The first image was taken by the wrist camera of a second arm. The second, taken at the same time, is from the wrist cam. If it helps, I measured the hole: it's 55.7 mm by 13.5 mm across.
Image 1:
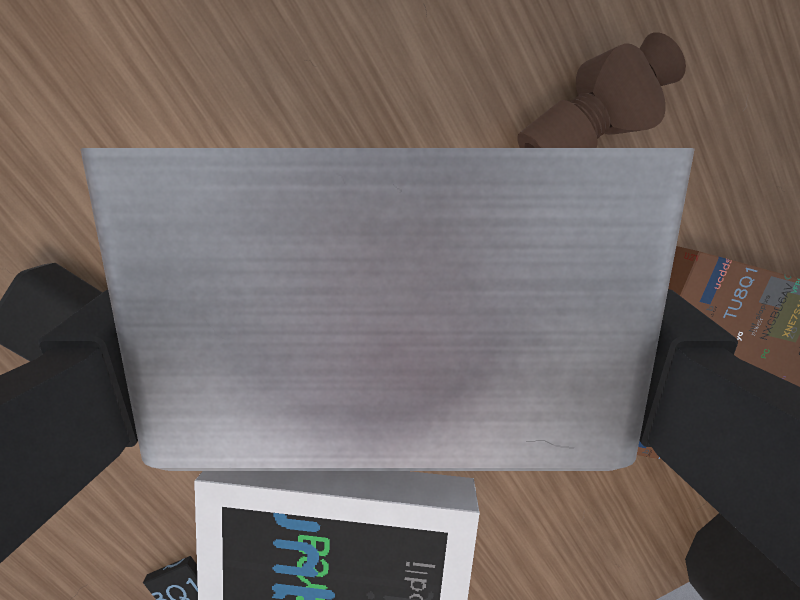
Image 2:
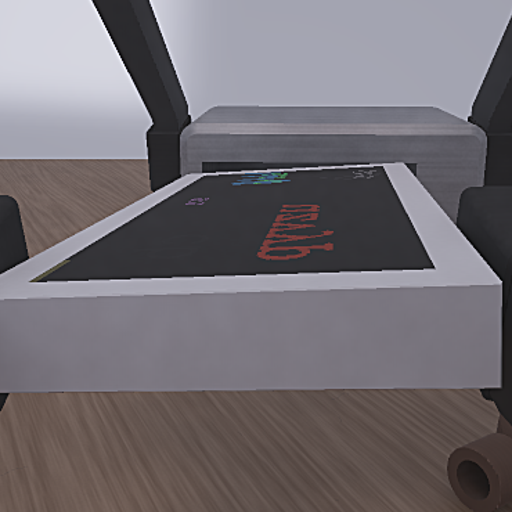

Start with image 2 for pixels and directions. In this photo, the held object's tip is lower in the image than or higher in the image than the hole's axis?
higher

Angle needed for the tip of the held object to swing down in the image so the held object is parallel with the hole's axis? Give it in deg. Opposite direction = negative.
-4

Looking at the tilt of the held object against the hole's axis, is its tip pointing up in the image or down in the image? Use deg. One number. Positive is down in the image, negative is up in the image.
4

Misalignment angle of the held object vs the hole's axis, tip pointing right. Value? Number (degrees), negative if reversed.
4

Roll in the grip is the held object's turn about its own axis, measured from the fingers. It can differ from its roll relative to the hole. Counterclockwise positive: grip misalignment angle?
+3°

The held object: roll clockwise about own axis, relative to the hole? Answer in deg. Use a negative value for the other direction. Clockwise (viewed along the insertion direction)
-4
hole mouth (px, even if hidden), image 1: [357, 422]
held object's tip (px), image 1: [339, 478]
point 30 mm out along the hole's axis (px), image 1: [361, 547]
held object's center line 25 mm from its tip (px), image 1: [334, 585]
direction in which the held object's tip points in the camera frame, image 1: [0.08, -0.97, -0.24]
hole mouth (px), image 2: [308, 187]
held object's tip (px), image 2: [294, 189]
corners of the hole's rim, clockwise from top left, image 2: [201, 161], [416, 163], [413, 213], [203, 211]
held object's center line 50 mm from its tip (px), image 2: [272, 234]
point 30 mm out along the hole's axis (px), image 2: [311, 218]
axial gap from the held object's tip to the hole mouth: 11.1 mm
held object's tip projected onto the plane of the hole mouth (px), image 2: [294, 179]
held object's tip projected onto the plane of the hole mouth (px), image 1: [337, 428]

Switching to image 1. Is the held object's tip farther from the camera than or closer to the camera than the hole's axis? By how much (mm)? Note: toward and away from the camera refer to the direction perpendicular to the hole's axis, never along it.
closer, 1.7 mm

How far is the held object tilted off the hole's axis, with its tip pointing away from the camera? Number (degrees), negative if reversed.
3

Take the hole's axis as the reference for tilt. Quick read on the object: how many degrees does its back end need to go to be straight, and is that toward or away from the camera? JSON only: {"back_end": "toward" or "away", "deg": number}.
{"back_end": "away", "deg": 3}
